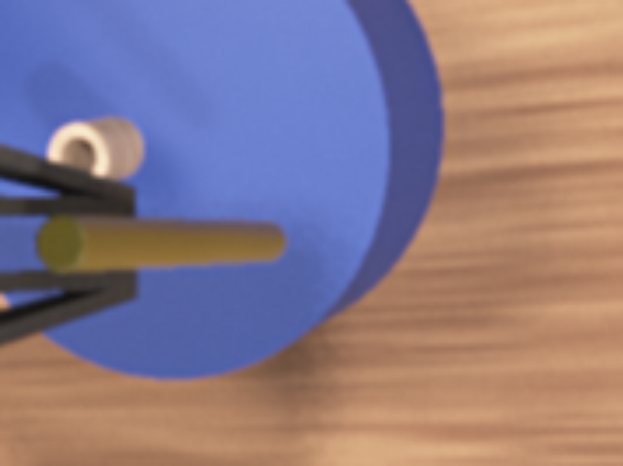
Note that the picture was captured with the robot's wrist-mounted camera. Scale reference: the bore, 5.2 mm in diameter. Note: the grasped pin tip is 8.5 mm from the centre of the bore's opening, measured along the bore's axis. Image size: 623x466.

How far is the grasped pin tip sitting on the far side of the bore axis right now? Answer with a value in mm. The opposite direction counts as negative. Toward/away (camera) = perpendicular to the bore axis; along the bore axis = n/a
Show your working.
Tip at [267, 241], bore at [78, 157]
Gap along the axis ≈ 8.5 mm
Pushed straight in, it lands at [291, 230]
Its miss has a component of 178.7 px to the near side
Scale that way ≈ 7.29 px/mm
Offset = 178.7 / 7.29 = 24.5 mm
Answer: -24.5

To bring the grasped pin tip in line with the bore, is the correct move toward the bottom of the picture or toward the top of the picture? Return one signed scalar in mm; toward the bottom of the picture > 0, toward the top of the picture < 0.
-17.1

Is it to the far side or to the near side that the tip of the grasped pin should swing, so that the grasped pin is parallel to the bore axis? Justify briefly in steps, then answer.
If it were straight, the grasped pin would be seen about 22° from end-on
It's seen about 17° from end-on
Its tail end leans 22 - 17 = 5° to the near side, so its tip points to the far side
Answer: near side

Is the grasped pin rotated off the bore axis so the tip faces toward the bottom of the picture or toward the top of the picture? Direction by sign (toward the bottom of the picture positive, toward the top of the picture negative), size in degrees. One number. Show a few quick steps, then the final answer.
Tip at [267, 241]
50 mm back along its center line: [105, 243]
If it were straight, that would be at [78, 326]
The difference has a component of 70.6 px toward the top of the picture
At about 10.99 px/mm, that's 70.6 / 10.99 = 6.4 mm
Its tail end leans asin(6.4 / 50) = 7° that way, so its tip points toward the bottom of the picture
Answer: 7
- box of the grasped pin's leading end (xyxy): [247, 220, 287, 262]
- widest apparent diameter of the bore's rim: 40 px
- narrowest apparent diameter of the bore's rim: 36 px
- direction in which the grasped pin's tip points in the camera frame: [0.41, 0.02, 0.91]
